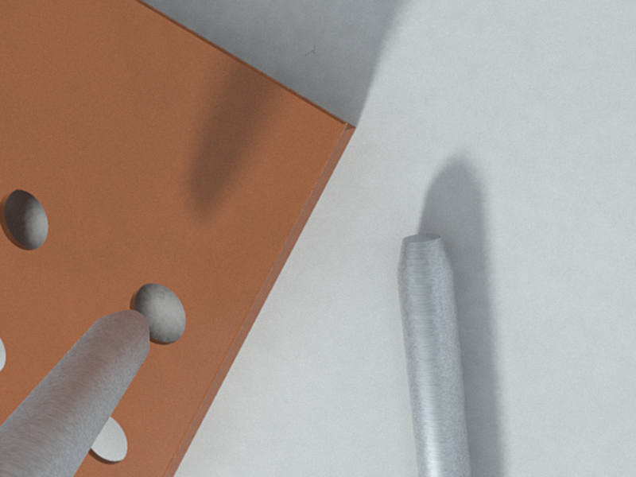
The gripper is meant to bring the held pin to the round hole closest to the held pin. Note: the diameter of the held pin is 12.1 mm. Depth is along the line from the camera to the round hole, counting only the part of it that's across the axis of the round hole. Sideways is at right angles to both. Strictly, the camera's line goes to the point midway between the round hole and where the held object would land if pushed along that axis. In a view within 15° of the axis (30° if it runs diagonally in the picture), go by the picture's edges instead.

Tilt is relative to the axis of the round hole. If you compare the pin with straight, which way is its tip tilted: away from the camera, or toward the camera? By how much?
Away from the camera, 16 degrees

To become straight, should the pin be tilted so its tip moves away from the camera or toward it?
It should be tilted so its tip moves toward the camera.

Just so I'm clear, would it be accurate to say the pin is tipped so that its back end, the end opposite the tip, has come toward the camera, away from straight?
Yes

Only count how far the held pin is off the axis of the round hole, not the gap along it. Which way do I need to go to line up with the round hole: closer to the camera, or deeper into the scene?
Deeper into the scene.

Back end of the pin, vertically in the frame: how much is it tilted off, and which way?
11°, down

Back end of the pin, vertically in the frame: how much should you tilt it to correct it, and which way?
11°, up

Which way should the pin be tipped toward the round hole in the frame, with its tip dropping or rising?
dropping
